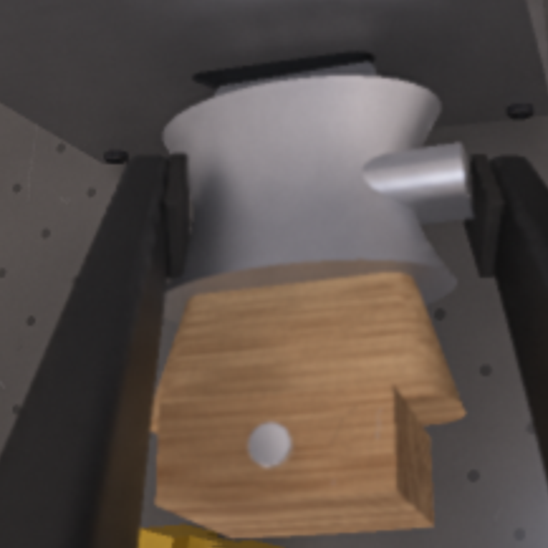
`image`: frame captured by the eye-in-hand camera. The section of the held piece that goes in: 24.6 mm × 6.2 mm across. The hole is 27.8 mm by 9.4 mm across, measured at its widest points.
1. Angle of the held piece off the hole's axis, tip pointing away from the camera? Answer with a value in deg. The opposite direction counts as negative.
12
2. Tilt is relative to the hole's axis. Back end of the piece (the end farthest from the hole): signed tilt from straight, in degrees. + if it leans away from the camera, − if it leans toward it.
-12°
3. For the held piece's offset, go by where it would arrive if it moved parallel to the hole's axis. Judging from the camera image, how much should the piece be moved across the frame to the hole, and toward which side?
2 mm toward the left
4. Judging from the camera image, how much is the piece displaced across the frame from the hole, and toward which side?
2 mm toward the right
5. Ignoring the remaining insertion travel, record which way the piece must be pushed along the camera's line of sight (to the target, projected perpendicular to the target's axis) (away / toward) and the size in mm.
Away, 3 mm
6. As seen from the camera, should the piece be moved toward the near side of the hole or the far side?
far
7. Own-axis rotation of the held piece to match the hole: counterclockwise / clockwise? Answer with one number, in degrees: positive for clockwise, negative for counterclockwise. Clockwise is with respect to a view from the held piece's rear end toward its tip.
-2
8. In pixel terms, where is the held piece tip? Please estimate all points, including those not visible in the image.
(298, 84)
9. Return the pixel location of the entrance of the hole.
(286, 74)
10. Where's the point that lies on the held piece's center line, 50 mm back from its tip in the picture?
(303, 412)
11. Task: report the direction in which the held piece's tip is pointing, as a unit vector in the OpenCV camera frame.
[0.00, -0.88, 0.47]
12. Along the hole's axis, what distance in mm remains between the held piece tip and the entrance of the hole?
3 mm
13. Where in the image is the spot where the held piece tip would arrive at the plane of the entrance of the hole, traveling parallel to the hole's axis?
(297, 66)
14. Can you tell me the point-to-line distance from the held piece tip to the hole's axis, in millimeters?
4 mm
